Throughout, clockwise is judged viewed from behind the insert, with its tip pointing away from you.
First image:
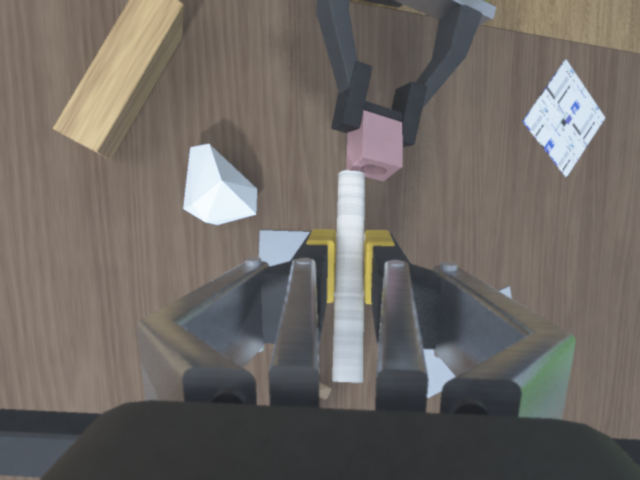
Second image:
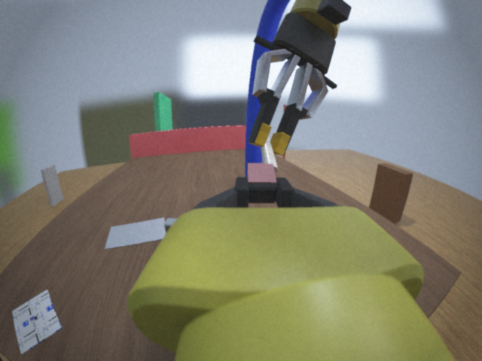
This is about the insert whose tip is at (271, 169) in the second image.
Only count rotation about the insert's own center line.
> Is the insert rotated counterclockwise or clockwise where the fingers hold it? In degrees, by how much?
clockwise, 9 degrees
